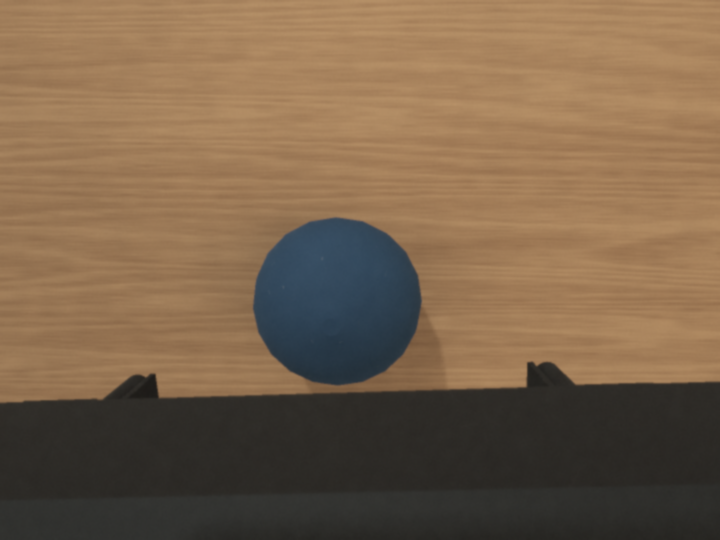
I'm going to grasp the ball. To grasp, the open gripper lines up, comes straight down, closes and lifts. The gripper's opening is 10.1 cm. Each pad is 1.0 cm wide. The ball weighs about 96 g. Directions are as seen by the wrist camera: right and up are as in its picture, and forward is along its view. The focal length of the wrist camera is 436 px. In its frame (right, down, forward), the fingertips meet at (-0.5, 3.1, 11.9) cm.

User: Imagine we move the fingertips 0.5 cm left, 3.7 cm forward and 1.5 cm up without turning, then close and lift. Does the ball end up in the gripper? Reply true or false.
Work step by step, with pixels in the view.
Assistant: Open fingertips: (193, 320) and (473, 311)
Their height above the table: 5.5 cm
Way in: clear.
The fingers overlap it by 1.2 cm from their tips.
They meet a corner or a slope.
That's too steep for friction to hold.
Answer: false

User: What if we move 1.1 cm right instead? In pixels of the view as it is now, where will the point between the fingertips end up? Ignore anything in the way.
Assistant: (381, 383)

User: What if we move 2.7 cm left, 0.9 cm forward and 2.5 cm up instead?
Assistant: (248, 291)

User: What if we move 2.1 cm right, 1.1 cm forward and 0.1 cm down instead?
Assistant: (411, 376)

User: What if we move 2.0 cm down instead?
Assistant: (340, 457)
